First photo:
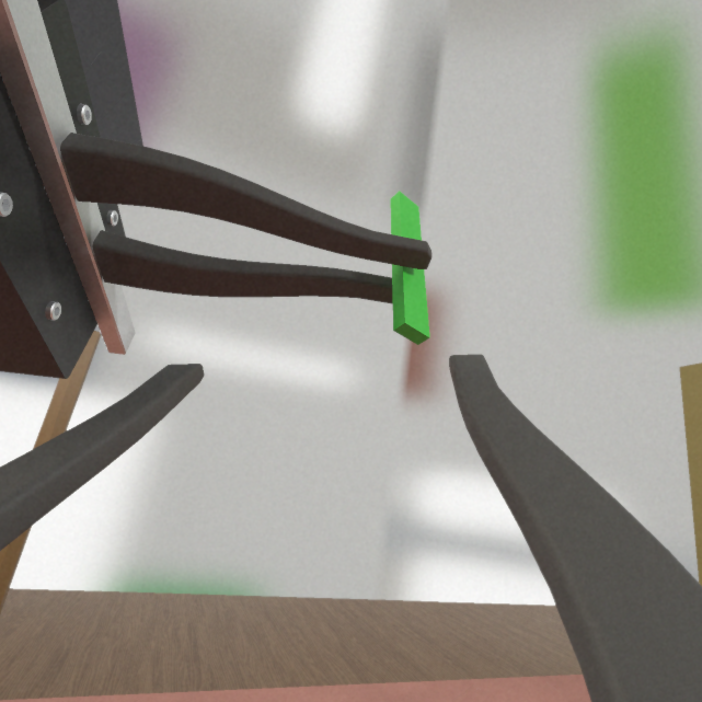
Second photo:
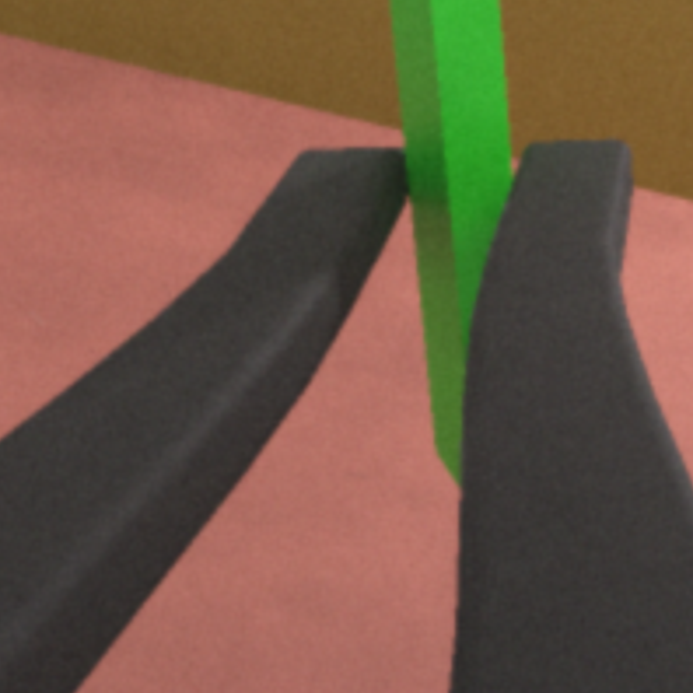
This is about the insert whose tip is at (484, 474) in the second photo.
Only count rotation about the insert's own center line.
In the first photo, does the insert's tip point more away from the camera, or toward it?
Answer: toward
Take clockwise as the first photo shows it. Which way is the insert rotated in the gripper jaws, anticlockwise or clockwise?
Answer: clockwise
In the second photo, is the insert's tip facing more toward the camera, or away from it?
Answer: away
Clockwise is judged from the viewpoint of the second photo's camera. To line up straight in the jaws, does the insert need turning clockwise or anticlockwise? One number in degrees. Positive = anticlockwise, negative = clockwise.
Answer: -29
